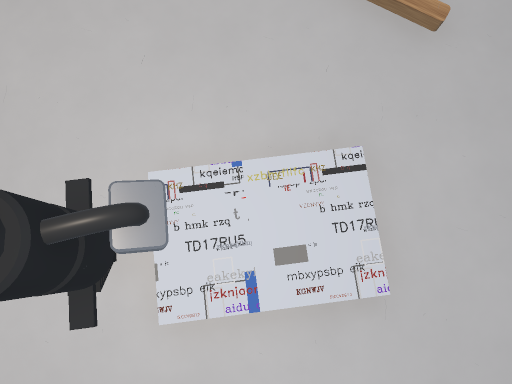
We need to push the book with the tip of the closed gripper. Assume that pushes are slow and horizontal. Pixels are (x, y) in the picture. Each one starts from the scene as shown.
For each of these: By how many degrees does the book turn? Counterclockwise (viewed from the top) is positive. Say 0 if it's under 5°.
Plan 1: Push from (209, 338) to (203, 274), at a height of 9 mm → -18
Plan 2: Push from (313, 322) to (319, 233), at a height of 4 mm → 30
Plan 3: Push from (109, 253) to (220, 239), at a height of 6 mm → 0
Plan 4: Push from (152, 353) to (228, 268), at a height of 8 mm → -17
